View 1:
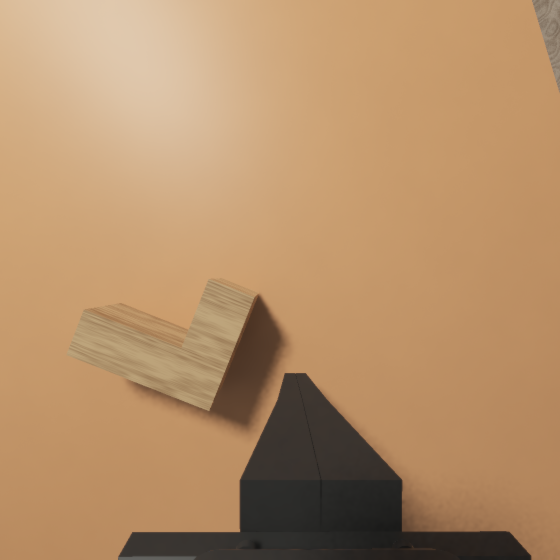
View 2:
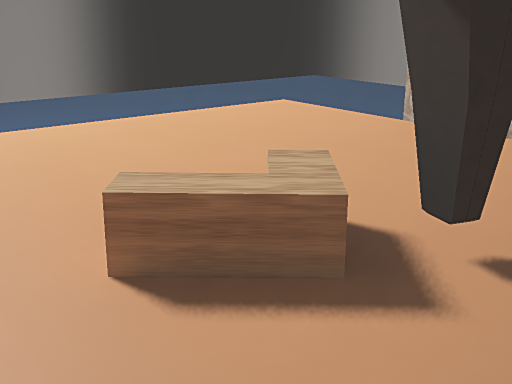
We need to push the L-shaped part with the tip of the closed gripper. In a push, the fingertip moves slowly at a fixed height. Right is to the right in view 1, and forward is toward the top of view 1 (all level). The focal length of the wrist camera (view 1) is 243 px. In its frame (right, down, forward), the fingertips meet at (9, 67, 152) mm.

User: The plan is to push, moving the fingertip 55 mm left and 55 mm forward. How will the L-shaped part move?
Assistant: It slides, and turns counterclockwise by about 35° (seen from above).
